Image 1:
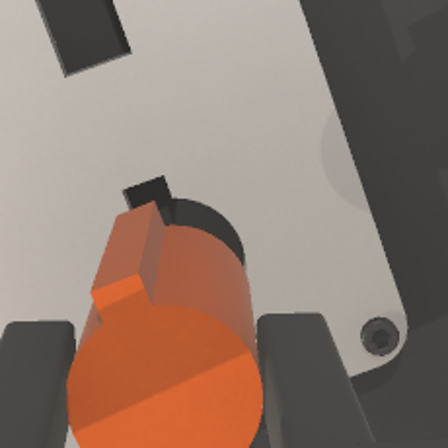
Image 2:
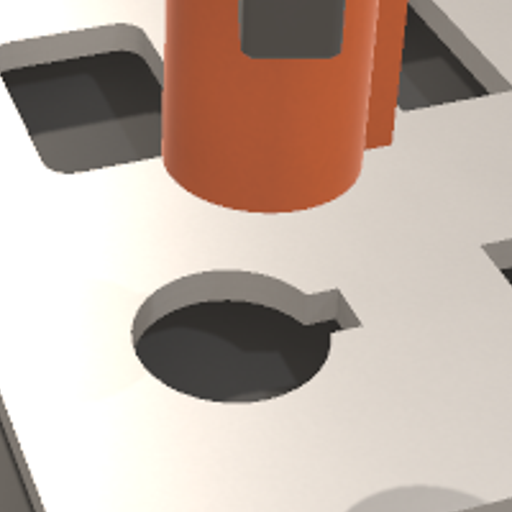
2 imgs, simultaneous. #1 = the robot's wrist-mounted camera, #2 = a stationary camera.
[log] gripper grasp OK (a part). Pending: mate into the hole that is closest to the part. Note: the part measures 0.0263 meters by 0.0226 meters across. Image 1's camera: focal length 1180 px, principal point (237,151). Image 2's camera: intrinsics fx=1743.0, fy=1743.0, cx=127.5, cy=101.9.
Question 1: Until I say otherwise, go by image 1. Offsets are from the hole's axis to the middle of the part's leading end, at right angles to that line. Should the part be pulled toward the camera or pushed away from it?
pushed
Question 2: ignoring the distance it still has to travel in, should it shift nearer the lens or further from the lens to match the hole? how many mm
further from the lens, 2.7 mm
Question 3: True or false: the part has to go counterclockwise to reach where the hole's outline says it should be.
False.
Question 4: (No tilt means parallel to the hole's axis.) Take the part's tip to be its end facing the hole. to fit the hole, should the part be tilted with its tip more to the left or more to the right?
left
